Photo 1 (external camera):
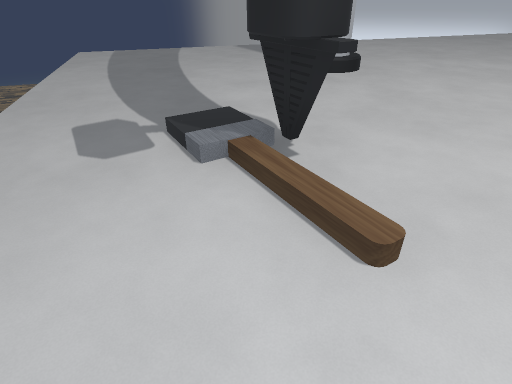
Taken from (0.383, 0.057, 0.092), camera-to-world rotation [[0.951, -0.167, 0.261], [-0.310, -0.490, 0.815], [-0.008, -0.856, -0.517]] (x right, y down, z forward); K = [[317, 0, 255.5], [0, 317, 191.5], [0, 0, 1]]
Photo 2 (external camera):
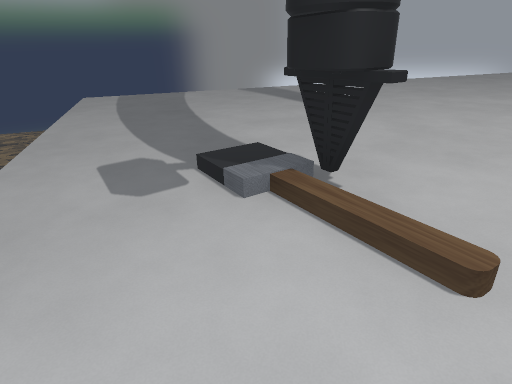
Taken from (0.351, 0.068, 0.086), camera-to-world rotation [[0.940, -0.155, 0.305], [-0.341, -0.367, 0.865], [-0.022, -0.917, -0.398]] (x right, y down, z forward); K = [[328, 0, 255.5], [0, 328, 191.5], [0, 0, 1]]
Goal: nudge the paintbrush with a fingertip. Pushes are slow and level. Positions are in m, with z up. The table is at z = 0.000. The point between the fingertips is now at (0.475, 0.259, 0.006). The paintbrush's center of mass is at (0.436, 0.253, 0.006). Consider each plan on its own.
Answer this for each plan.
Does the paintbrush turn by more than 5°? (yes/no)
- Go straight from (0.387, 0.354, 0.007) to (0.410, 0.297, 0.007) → no
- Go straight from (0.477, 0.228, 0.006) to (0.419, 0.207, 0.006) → yes
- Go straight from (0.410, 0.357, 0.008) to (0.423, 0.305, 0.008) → no
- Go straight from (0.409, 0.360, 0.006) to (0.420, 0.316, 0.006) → no
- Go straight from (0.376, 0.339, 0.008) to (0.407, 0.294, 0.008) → no
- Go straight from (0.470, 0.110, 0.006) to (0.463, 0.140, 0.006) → no
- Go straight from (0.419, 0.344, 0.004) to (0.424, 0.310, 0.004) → no
